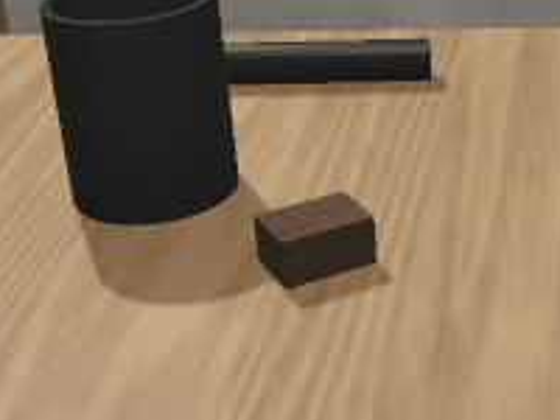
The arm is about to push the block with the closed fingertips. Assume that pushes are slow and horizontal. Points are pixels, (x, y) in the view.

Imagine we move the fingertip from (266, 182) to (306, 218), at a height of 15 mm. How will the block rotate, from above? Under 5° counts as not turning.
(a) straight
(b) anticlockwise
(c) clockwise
a
